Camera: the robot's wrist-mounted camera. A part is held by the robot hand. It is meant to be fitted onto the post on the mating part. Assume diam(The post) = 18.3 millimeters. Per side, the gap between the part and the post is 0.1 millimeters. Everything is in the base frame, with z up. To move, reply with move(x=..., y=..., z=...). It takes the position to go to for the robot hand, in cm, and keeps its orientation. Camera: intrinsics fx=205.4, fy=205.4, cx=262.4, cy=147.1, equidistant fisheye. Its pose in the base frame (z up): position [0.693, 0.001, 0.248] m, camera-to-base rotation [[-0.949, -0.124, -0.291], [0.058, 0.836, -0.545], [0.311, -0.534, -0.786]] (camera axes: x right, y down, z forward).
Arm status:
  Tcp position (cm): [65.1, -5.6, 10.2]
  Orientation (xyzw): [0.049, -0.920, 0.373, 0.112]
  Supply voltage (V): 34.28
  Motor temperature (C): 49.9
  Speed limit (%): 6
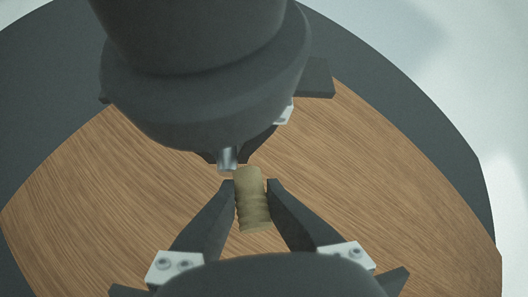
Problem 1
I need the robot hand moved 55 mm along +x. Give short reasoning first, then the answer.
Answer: Now at [65.1, -5.6, 10.2]
Move by [5.5, 0.0, 0.0]
x: 65.1 + 5.5 = 70.6
y: -5.6 + 0.0 = -5.6
z: 10.2 + 0.0 = 10.2
Answer: move(x=70.6, y=-5.6, z=10.2)
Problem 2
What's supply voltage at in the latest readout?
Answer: 34.28 V
